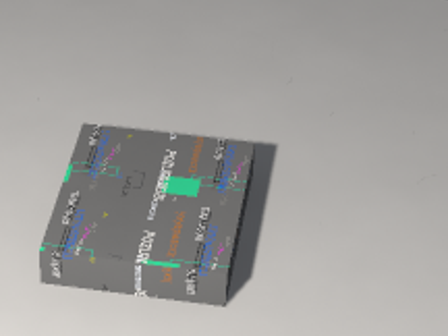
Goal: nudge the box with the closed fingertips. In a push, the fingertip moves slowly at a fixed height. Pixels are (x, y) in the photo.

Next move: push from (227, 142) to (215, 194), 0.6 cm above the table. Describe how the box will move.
It slides, and turns clockwise by about 20° (seen from above).
